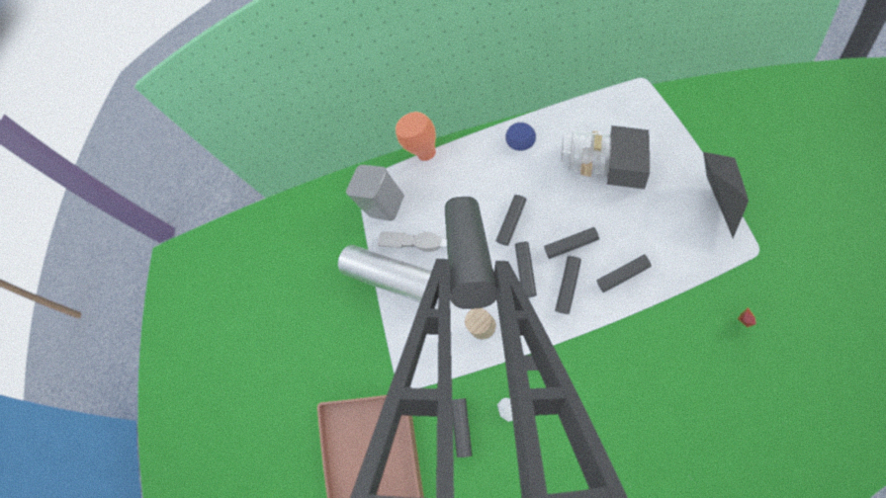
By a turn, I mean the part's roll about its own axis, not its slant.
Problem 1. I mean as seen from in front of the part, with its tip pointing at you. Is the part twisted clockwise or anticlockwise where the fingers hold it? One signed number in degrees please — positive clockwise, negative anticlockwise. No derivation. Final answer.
7
